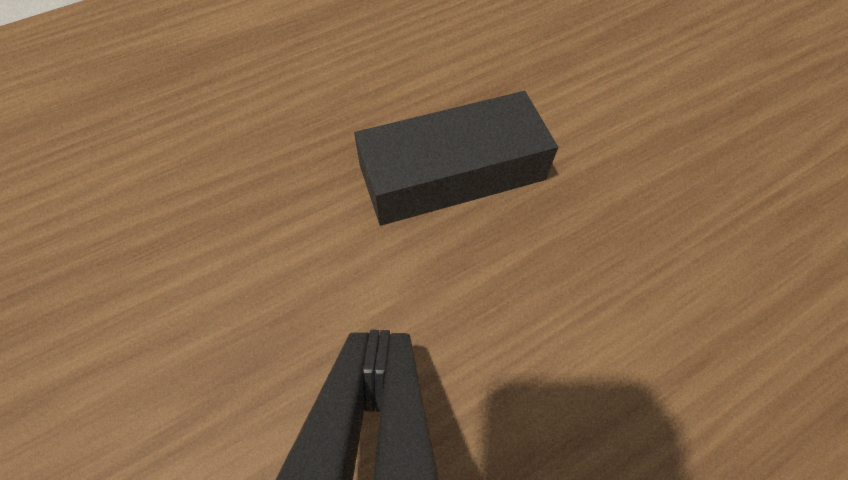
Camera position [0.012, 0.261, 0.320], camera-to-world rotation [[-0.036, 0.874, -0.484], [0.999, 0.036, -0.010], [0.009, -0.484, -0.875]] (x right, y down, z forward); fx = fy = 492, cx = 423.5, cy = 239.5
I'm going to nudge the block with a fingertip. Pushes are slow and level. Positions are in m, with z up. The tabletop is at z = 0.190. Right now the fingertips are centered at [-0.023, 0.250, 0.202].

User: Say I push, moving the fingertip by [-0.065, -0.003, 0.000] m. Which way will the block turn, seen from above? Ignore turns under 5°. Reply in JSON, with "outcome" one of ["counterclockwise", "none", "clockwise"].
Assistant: {"outcome": "clockwise"}
